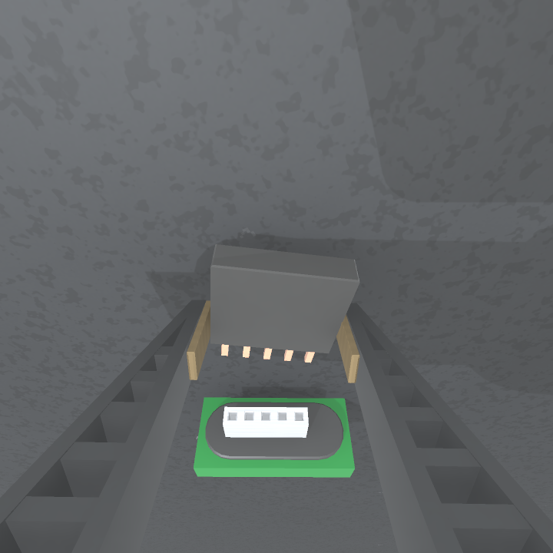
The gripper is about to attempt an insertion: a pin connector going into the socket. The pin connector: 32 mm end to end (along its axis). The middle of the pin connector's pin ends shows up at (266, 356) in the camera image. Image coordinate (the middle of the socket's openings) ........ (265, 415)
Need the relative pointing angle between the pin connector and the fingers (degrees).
70.4°
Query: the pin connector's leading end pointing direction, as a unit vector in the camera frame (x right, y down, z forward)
[-0.13, 0.70, 0.70]
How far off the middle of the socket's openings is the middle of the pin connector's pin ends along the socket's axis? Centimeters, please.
3.10 cm
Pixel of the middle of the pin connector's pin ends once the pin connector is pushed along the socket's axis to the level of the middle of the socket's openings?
(266, 411)
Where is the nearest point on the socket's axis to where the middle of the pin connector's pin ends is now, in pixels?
(265, 361)
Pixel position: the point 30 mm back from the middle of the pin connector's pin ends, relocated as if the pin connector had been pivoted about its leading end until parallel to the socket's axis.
(266, 267)
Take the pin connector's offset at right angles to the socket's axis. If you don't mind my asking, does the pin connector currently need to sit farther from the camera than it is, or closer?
closer
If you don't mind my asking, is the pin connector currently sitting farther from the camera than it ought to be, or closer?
farther
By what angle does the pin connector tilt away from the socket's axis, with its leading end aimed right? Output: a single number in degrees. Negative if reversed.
-6.7
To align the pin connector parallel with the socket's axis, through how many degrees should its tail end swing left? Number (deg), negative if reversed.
6.7
